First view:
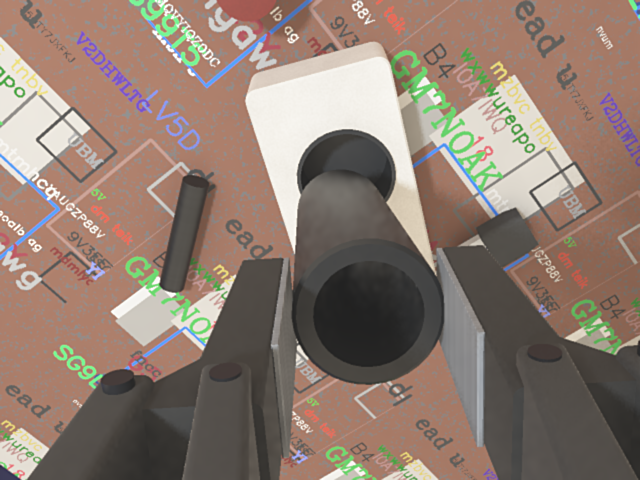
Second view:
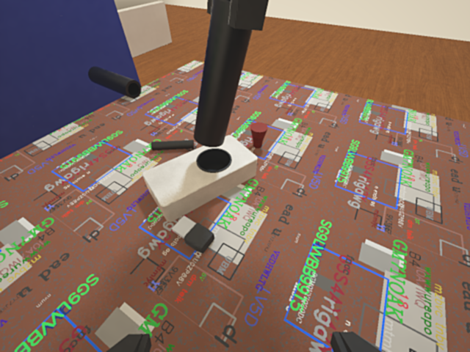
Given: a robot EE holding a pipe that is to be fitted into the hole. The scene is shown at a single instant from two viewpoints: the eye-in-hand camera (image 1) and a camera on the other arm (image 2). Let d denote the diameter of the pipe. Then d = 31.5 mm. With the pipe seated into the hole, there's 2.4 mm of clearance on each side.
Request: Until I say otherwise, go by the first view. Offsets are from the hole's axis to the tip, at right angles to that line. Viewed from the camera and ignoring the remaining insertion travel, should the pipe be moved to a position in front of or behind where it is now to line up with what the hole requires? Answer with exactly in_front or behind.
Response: in_front

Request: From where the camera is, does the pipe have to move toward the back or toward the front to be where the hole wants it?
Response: front

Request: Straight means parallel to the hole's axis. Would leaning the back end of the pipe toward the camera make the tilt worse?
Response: Yes

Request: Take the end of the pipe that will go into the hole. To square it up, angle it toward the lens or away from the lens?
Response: Toward the lens

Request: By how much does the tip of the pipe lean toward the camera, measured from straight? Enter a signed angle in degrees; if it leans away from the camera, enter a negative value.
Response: -15°

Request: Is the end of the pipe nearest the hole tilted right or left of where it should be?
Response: left

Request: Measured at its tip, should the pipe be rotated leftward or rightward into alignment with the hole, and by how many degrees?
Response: Rightward, 2°

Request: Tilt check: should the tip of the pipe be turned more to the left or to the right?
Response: right

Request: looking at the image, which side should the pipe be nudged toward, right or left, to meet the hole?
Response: right

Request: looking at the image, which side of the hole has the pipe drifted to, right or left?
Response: left
